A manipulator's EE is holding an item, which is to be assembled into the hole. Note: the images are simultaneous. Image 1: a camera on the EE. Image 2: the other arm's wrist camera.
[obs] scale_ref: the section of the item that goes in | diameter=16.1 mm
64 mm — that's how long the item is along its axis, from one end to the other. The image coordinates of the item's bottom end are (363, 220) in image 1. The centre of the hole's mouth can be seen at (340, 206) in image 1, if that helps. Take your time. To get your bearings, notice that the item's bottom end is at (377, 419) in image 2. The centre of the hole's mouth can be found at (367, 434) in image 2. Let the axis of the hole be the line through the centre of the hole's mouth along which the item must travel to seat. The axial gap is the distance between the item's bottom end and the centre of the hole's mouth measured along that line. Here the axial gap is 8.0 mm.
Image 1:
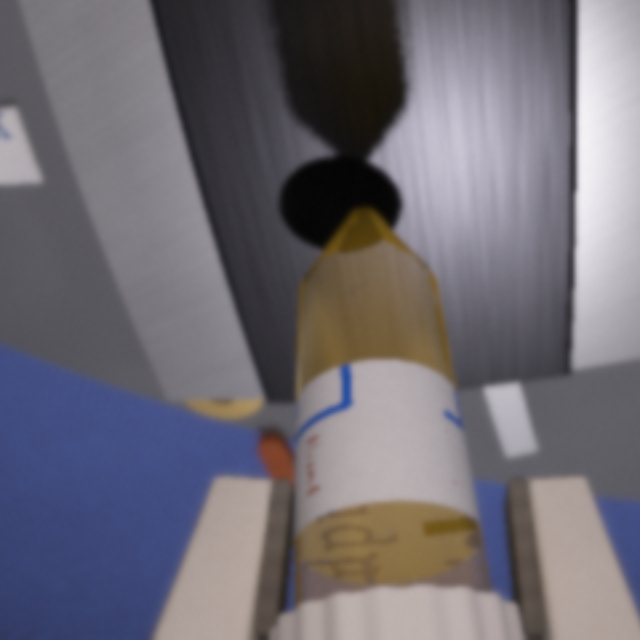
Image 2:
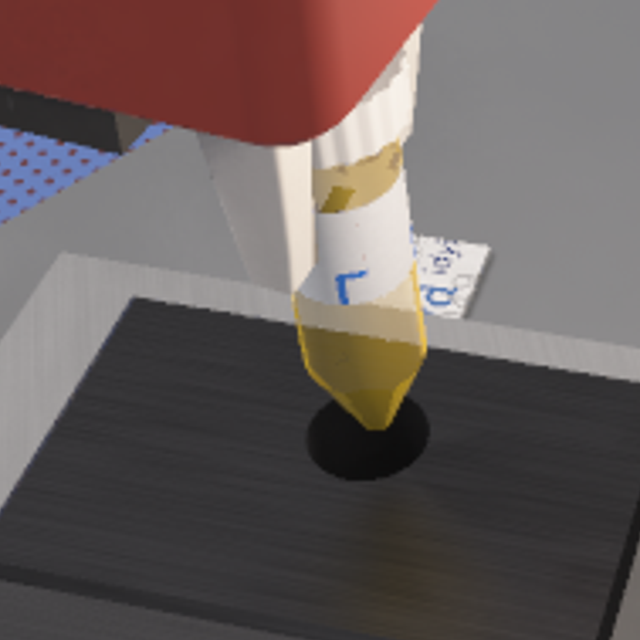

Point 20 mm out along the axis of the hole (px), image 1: (335, 305)
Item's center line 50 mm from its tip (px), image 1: (391, 573)
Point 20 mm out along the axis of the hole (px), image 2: (354, 334)
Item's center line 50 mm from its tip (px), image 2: (331, 149)
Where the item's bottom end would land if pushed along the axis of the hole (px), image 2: (382, 457)
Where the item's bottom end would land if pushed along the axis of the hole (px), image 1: (363, 184)
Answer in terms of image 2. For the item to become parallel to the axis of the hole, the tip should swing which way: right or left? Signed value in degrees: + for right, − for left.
-1
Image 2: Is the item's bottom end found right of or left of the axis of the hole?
Right
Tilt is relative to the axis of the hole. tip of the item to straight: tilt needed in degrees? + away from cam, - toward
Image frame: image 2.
-2°
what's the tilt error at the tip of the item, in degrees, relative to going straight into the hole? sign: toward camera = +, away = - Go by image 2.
-2°
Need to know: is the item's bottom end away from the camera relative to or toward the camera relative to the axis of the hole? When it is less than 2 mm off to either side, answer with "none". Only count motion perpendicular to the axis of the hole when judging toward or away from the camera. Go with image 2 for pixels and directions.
Toward
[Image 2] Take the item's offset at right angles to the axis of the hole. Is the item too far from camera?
No
